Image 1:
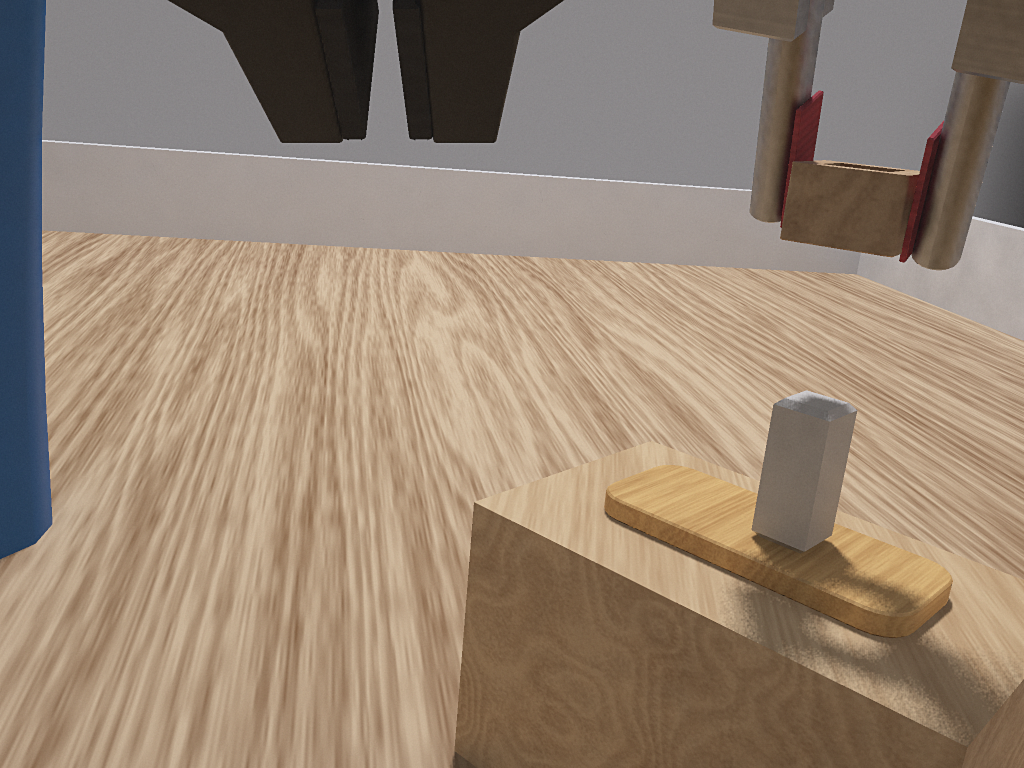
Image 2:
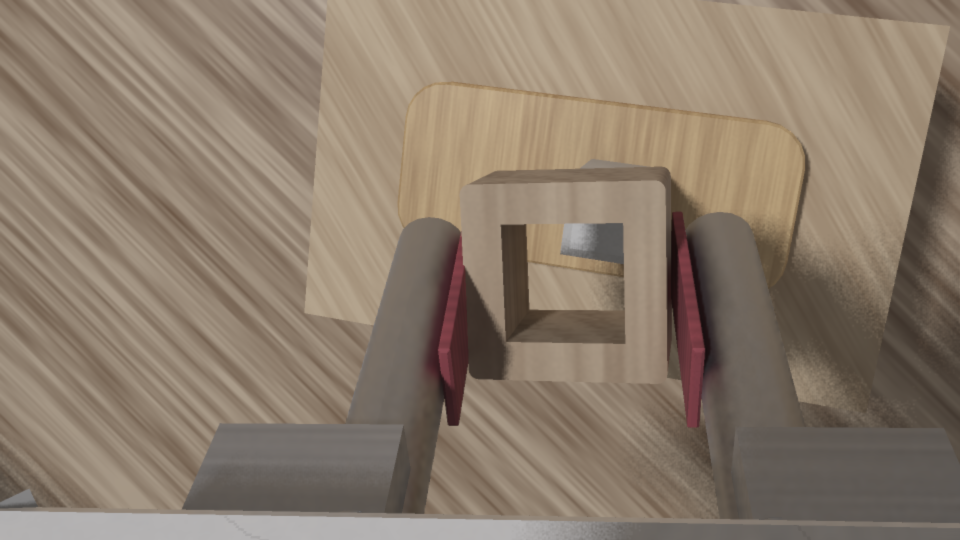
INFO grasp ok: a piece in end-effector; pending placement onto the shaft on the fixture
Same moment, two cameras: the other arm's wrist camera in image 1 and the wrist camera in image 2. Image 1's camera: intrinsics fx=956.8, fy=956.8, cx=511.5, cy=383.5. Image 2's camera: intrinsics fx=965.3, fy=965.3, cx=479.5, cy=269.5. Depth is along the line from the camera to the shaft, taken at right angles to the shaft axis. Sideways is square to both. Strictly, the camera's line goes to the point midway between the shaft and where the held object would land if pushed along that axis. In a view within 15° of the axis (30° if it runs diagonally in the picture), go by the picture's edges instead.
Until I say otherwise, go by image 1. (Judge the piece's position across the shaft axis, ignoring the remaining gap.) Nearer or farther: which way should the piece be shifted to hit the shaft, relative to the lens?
Nearer

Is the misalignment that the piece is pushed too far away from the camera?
Yes

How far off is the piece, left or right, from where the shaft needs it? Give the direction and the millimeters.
0.8 mm right
